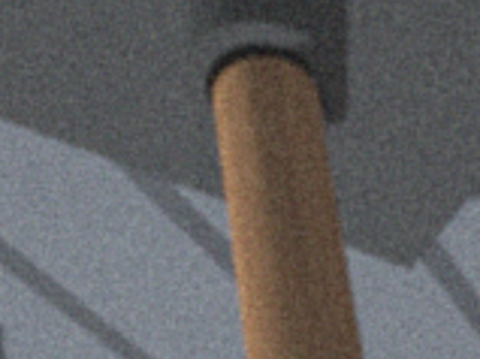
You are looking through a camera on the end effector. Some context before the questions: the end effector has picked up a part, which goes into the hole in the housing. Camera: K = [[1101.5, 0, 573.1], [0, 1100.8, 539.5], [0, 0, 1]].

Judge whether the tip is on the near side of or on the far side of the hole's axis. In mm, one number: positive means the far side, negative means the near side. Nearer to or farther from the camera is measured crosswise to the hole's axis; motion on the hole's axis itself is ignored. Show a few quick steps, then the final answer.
Tip at (266, 99), hole at (267, 91)
Gap along the axis ≈ 0.8 mm
Pushed straight in, it lands at (266, 93)
Its miss has a component of 1.4 px to the far side
Scale that way ≈ 8.72 px/mm
Offset = 1.4 / 8.72 = 0.2 mm
Answer: 0.2
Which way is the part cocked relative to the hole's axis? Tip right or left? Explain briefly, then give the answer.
Tip at (266, 99)
20 mm back along its center line: (292, 272)
If it were straight, that would be at (259, 272)
The difference has a component of 33.2 px right
At about 12.5 px/mm, that's 33.2 / 12.5 = 2.7 mm
Its tail end leans asin(2.7 / 20) = 8° that way, so its tip points left
Answer: left
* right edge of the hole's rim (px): (320, 99)
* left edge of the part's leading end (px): (213, 96)
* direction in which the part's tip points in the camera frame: [-0.22, -0.89, 0.41]
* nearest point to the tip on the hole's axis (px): (266, 97)
